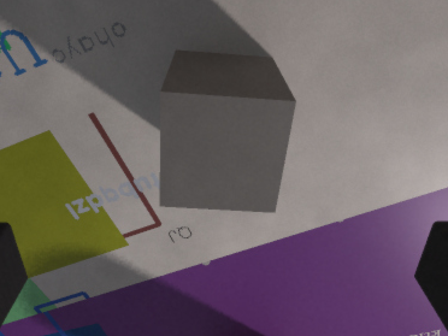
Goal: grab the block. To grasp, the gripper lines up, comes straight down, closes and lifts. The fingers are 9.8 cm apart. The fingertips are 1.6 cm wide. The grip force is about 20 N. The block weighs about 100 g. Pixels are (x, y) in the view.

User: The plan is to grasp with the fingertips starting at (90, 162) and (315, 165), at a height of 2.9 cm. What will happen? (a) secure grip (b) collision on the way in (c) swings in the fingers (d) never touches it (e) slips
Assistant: a
